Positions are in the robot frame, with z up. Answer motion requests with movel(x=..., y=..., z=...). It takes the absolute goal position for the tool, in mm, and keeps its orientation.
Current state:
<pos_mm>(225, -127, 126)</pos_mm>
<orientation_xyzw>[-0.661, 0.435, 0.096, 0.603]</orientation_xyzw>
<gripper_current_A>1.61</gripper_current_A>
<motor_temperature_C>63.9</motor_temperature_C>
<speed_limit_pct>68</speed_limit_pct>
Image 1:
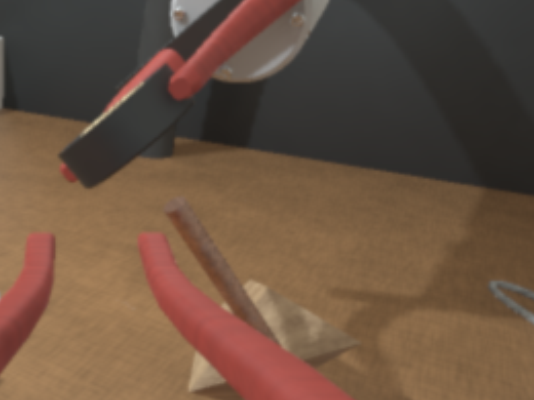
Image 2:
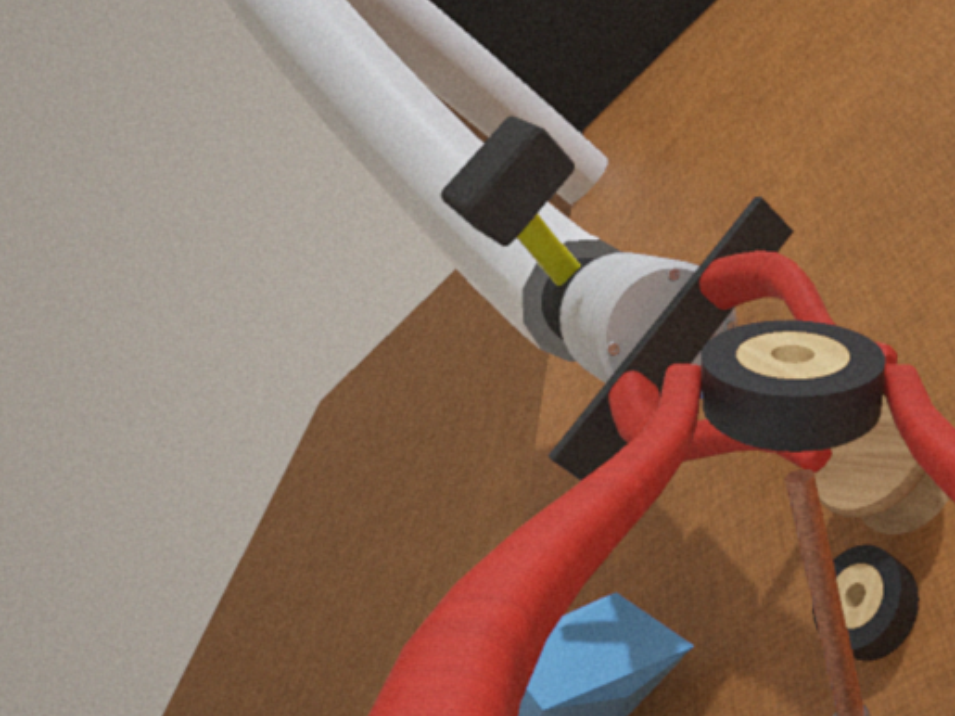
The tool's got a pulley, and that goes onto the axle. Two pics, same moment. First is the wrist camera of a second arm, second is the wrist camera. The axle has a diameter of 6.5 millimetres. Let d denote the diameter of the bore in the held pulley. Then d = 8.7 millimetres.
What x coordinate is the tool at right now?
225 mm
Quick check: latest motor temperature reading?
63.9 C
